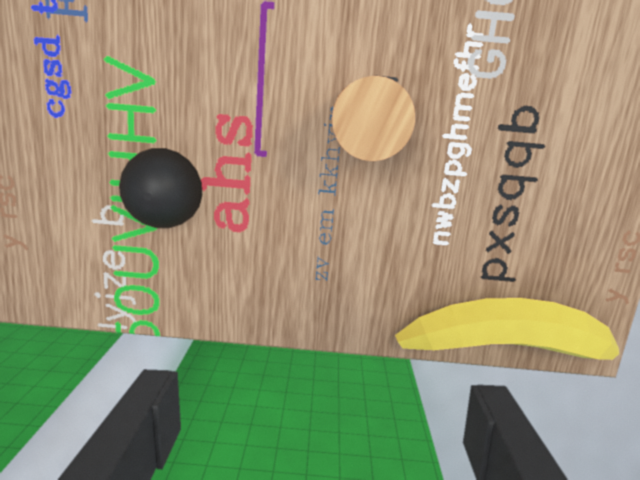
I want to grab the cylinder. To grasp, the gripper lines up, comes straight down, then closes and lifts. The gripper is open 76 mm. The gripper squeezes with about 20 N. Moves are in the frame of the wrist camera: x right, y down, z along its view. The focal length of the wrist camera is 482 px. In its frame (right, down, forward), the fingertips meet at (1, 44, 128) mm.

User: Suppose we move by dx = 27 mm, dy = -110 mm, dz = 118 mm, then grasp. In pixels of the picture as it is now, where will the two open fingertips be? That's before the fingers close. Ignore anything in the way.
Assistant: (299, 108) and (448, 113)

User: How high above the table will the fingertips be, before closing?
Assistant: 20 mm

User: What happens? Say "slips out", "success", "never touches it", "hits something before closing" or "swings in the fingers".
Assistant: success
